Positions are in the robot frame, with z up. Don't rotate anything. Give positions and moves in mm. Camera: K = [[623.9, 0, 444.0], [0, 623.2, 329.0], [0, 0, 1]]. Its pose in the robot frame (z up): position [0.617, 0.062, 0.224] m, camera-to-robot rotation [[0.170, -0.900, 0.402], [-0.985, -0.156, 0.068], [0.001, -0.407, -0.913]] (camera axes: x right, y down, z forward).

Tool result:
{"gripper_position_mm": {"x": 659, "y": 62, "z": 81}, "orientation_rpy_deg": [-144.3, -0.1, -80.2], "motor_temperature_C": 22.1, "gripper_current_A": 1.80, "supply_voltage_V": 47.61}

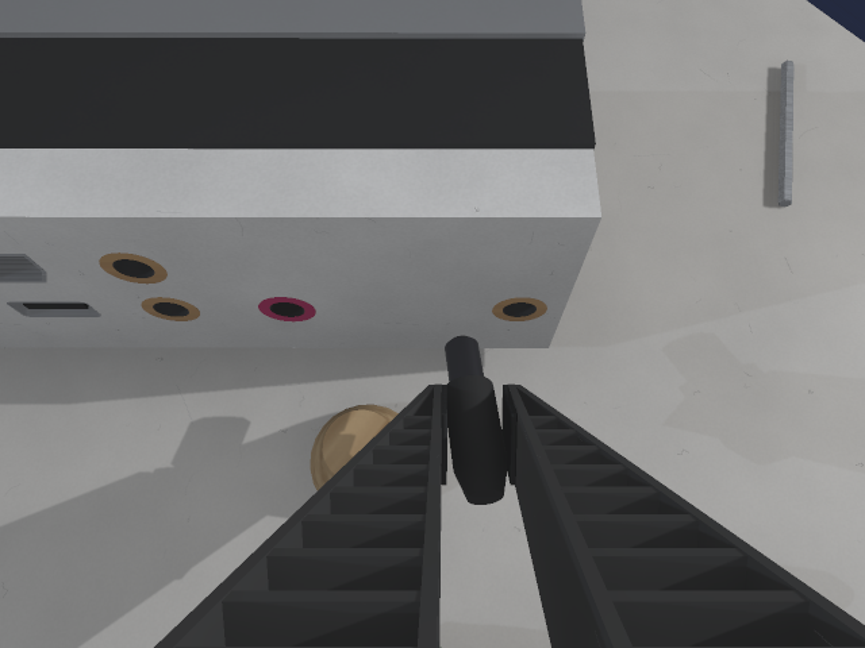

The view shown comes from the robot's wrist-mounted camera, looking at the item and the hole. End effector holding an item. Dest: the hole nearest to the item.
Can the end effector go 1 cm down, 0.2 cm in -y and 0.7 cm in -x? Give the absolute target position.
{"x": 652, "y": 60, "z": 71}
